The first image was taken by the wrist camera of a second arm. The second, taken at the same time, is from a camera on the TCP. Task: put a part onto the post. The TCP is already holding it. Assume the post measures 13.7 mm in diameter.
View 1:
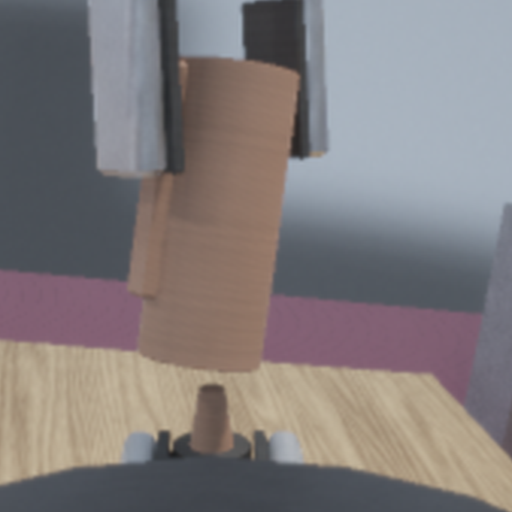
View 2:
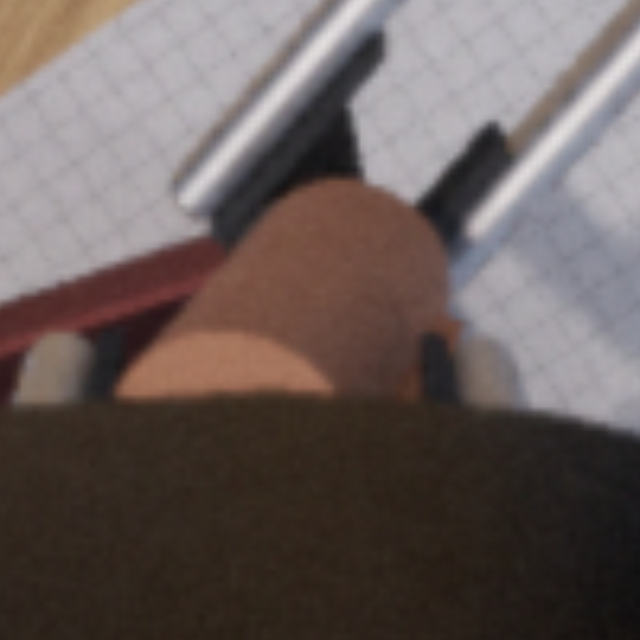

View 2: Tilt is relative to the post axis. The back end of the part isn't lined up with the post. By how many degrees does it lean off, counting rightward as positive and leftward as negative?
-13°
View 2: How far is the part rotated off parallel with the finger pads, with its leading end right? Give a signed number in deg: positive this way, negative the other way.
13
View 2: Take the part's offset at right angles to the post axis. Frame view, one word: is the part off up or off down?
up
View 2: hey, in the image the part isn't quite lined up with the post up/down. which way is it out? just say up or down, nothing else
up
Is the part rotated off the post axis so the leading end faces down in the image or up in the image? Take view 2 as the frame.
up
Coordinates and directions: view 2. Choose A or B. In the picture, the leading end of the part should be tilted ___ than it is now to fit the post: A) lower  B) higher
A
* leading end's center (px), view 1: [198, 360]
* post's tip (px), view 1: [211, 388]
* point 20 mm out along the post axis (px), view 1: [212, 259]
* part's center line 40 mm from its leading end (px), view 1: [234, 88]
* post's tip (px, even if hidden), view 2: [300, 284]
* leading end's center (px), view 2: [348, 279]
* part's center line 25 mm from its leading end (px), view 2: [286, 372]
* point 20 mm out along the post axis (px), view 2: [302, 342]
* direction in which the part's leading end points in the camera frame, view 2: [0.24, -0.20, 0.95]
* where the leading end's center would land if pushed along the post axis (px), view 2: [346, 264]
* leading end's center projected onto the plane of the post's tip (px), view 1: [198, 397]
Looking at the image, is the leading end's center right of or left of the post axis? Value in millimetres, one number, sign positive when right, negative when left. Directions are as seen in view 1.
-2.0
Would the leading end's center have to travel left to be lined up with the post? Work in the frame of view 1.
no
